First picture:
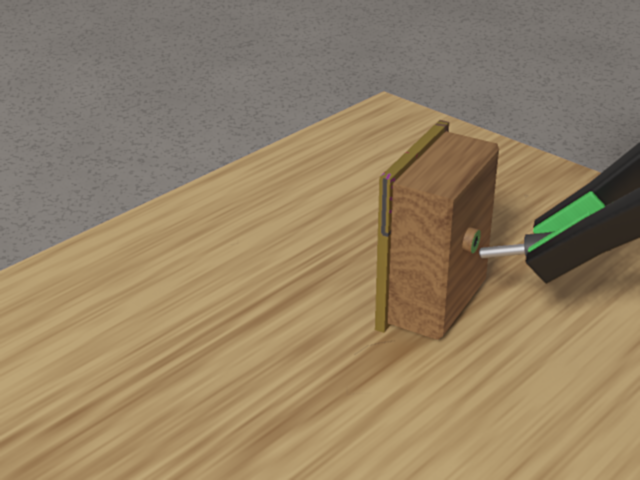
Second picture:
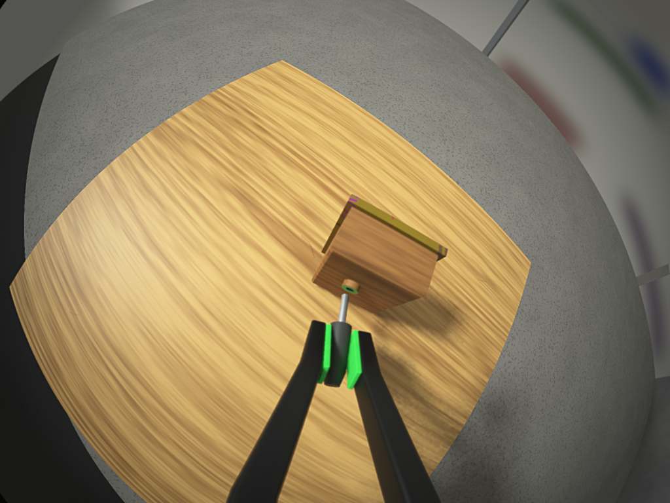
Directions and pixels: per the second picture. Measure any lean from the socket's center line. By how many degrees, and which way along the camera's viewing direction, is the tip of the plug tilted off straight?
15.8° away from the camera

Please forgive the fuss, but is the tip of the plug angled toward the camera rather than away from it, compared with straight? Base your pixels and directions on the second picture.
No

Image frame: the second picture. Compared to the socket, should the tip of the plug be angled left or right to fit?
Right.

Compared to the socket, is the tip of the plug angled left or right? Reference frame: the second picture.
Left.

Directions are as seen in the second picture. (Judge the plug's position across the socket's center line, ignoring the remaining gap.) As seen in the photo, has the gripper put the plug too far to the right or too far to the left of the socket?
It has put it too far to the left.

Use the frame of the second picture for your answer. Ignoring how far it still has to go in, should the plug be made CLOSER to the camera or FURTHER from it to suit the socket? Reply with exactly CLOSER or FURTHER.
CLOSER

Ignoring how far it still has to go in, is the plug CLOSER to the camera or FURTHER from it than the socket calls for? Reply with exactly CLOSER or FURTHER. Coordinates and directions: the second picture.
FURTHER
